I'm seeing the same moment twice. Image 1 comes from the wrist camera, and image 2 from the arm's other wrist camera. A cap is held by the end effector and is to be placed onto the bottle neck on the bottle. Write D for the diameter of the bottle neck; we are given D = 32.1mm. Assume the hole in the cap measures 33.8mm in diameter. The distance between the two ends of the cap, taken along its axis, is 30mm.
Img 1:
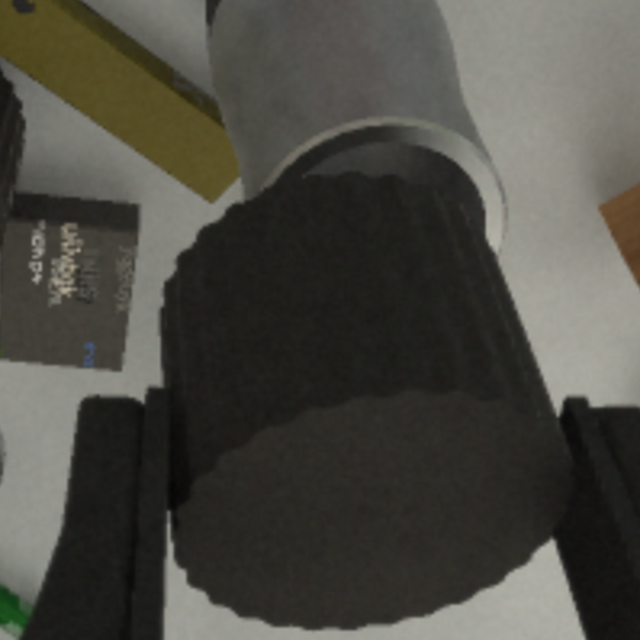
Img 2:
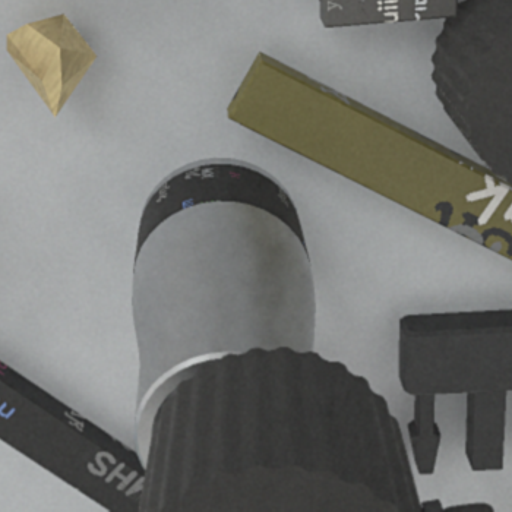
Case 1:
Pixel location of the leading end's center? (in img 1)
(331, 310)

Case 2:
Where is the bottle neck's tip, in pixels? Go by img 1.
(380, 236)

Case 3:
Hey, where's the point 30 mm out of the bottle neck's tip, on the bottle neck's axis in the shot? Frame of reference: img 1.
(426, 410)

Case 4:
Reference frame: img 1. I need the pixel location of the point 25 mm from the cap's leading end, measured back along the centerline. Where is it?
(368, 487)

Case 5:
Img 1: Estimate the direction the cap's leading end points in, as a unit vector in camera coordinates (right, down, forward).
[-0.09, -0.64, 0.76]

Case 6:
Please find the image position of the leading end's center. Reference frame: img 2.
(275, 461)

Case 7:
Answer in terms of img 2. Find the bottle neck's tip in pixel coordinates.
(230, 437)

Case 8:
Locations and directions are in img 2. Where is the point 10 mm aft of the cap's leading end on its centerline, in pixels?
(277, 501)

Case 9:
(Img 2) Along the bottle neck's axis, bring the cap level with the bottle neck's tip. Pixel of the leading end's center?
(270, 418)

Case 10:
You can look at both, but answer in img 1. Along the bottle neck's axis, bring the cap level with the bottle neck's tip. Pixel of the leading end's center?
(320, 253)

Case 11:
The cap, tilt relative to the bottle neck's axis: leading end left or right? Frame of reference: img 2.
Right

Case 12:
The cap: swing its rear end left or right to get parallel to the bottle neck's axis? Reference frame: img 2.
Right

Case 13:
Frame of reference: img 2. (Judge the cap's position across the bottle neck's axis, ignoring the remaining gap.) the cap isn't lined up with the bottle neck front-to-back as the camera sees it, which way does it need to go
back, away from the camera

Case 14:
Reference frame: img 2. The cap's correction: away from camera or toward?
Away from the camera.

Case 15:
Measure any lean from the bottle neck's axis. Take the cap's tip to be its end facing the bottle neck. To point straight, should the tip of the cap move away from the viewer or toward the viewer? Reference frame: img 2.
toward

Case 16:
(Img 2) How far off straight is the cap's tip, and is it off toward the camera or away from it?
5°, away from the camera
